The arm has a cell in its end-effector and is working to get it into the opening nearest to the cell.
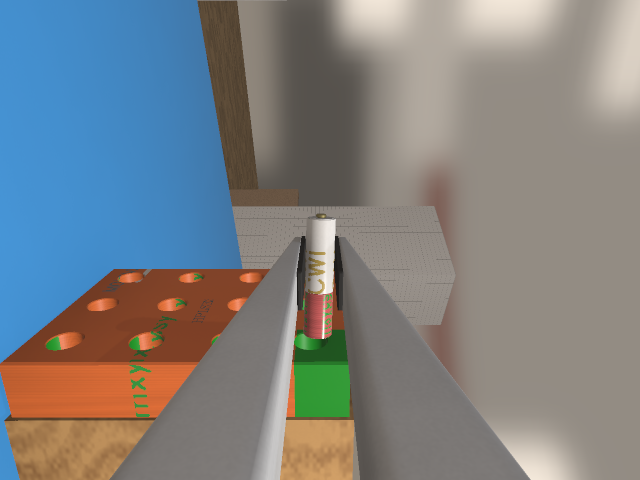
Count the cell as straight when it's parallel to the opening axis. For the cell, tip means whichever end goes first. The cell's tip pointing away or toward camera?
toward
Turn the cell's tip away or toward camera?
away
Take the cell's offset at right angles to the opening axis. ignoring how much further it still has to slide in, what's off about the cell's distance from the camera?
it's too far
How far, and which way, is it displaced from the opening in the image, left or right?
2.6 mm right
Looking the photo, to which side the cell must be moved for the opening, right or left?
Left
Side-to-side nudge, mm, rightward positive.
-2.6 mm
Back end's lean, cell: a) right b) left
a
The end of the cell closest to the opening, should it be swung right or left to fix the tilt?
It should be swung right.
